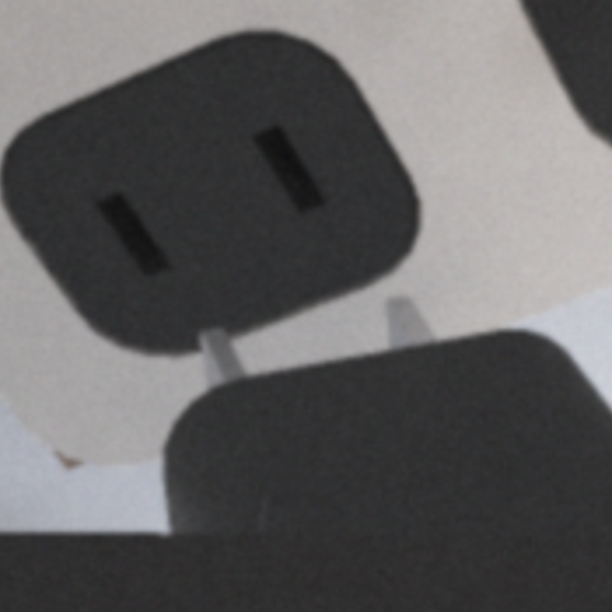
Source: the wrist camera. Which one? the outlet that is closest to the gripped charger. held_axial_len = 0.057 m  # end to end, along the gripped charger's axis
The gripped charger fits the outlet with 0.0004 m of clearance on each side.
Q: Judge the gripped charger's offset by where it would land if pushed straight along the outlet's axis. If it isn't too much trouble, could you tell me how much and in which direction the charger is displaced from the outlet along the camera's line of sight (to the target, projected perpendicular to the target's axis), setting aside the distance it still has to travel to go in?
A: 1.3 mm away from the camera
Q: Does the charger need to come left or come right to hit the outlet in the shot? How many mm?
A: Left, 8.0 mm
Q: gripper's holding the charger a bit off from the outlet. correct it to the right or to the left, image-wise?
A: to the left
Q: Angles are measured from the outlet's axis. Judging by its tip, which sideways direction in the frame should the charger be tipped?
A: Right
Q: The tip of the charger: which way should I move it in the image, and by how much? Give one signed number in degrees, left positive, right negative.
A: -17°
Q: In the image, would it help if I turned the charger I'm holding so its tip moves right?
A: Yes
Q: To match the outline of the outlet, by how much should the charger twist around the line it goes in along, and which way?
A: Anticlockwise, 25°.
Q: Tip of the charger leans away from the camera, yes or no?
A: Yes
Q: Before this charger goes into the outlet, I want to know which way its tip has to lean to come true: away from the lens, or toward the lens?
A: Toward the lens
